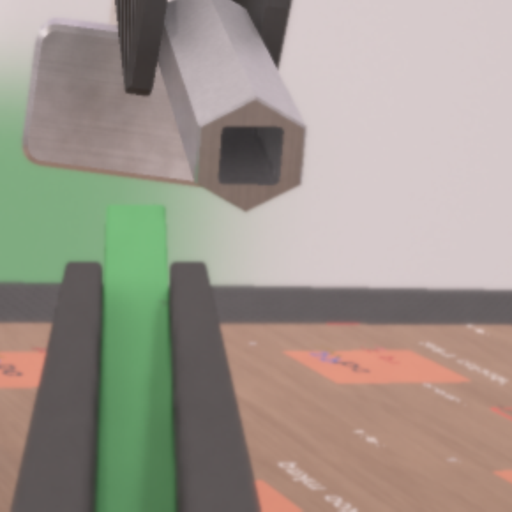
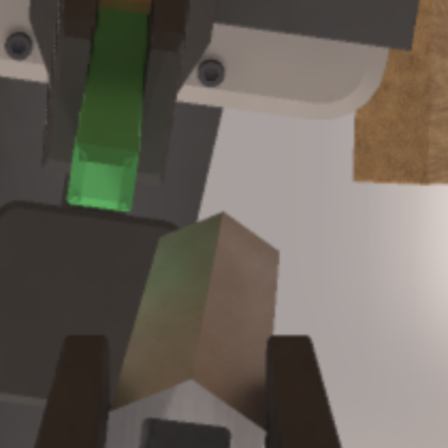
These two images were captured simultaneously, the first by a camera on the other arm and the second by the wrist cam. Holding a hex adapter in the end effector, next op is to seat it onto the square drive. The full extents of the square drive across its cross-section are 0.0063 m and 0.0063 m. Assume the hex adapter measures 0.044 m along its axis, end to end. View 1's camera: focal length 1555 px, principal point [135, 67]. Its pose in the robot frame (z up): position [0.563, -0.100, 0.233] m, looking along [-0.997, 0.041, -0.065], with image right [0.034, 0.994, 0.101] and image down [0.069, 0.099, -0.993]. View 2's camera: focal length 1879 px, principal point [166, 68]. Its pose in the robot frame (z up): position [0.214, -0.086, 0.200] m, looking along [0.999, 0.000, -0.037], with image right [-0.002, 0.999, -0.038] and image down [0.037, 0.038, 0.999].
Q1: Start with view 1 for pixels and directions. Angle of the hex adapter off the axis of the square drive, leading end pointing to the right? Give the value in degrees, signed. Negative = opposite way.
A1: 5.0
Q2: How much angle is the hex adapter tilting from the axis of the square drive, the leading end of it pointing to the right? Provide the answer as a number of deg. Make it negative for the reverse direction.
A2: 5.0
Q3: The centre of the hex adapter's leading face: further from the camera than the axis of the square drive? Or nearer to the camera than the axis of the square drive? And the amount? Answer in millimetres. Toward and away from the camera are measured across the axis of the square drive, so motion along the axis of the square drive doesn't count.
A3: nearer, 6.3 mm
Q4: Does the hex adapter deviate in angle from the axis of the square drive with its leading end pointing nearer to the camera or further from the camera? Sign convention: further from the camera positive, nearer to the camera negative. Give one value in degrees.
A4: -3.2
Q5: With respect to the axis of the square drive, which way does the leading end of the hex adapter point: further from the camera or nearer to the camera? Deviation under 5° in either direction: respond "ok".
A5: ok
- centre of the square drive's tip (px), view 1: [135, 225]
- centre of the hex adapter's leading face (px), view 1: [250, 155]
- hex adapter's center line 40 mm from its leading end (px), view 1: [204, 41]
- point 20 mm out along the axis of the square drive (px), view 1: [135, 146]
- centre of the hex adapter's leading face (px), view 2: [216, 276]
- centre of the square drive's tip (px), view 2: [102, 181]
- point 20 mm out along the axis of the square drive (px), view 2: [92, 259]
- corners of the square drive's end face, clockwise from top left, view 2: [79, 153], [132, 160], [125, 210], [72, 203]
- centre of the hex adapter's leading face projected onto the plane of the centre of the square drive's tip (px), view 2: [216, 268]
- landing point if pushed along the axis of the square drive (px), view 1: [252, 164]
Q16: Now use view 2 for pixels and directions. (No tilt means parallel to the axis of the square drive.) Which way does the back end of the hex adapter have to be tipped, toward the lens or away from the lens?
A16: Away from the lens
